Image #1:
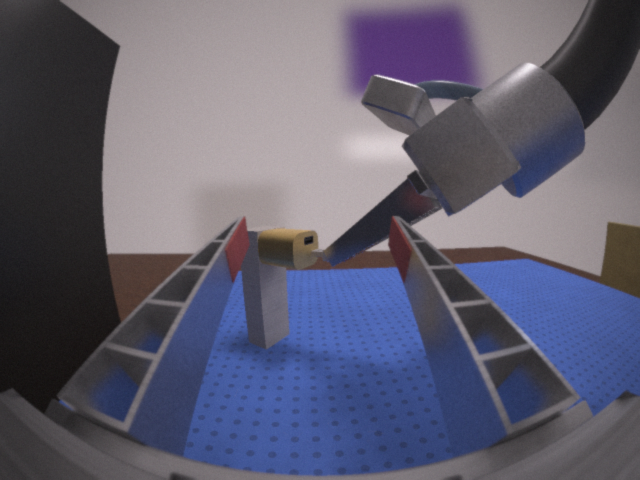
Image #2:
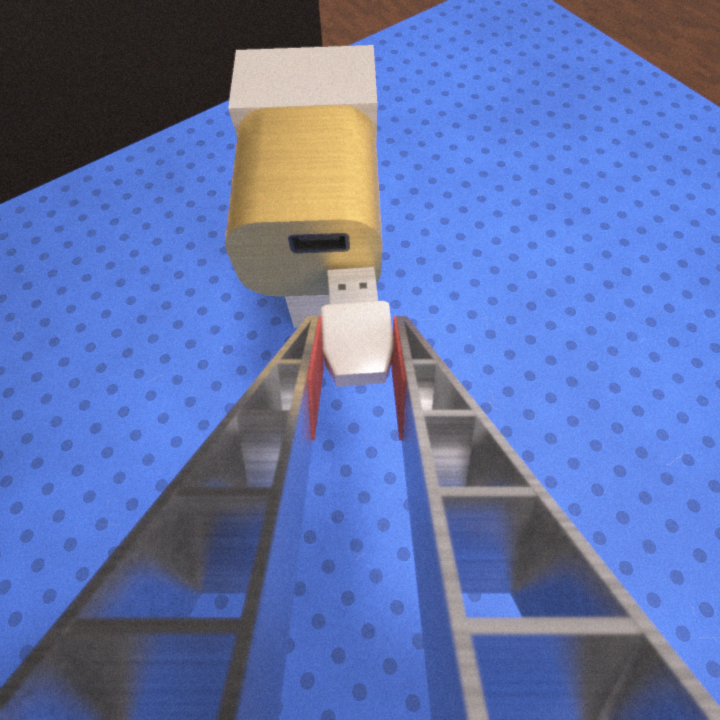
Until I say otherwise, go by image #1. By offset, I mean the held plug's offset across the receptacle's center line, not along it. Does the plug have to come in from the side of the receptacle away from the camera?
Yes

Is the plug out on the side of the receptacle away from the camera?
Yes

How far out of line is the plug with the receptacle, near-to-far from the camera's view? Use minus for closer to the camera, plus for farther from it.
+9 mm

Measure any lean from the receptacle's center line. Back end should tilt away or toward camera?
toward

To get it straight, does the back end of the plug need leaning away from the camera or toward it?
Toward the camera

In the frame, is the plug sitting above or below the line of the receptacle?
Below

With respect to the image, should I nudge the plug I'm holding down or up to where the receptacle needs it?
up
